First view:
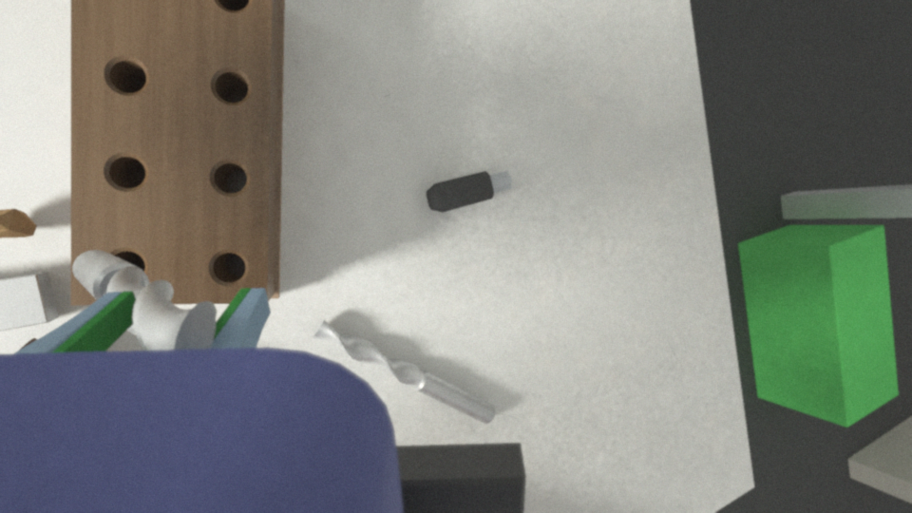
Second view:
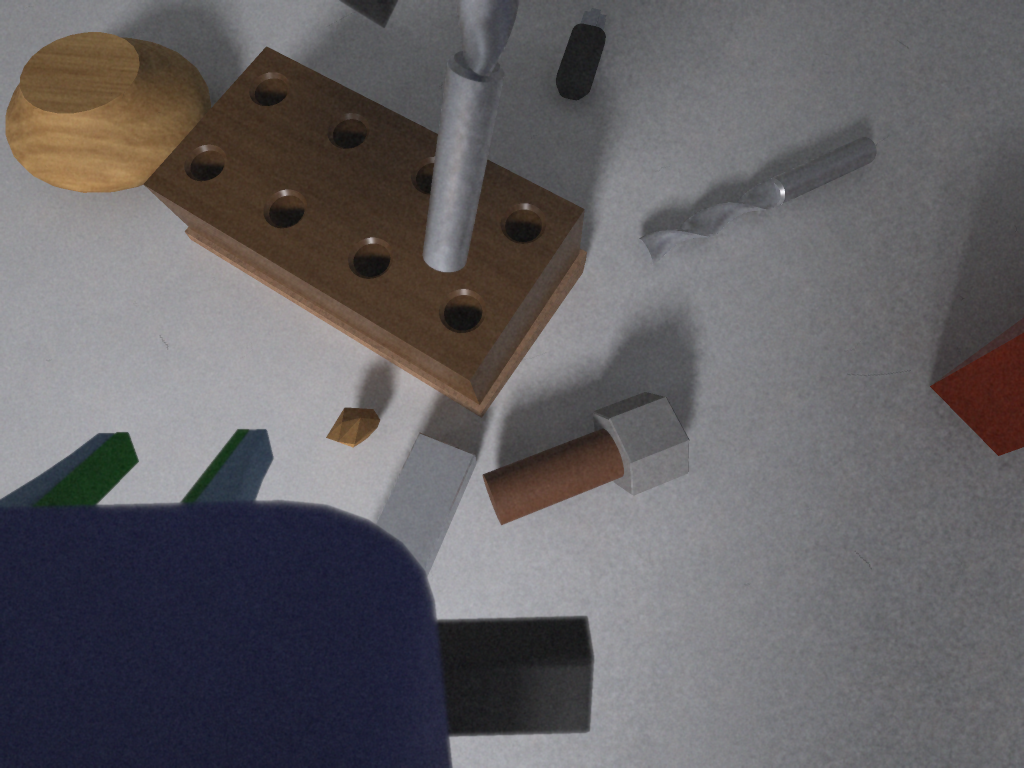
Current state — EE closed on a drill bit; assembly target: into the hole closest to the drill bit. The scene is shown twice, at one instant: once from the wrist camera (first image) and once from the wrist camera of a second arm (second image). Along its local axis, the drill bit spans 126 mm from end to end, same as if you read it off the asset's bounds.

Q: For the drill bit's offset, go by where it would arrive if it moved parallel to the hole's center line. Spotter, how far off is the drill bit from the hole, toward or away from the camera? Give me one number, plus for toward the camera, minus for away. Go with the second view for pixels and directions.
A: -2.5 mm

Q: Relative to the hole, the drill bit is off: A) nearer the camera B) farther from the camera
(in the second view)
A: B
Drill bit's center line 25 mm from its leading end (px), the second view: (456, 186)
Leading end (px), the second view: (444, 260)
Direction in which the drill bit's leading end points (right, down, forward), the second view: [-0.22, 0.61, 0.76]
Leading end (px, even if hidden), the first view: (95, 267)
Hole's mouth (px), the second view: (462, 310)
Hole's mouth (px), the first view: (125, 267)
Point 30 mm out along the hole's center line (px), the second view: (449, 270)
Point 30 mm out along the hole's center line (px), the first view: (93, 273)
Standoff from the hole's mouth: 31.9 mm
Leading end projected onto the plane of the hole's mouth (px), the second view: (458, 305)
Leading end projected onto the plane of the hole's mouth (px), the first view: (129, 261)
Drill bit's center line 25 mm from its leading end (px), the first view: (105, 275)

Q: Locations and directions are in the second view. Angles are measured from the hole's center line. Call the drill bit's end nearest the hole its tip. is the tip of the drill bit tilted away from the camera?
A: no

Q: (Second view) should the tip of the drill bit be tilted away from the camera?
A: yes

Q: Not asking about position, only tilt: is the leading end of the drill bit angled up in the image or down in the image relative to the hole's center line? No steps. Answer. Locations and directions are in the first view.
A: Up

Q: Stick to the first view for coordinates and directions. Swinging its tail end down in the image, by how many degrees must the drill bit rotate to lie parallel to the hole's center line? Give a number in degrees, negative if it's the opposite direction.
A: -7
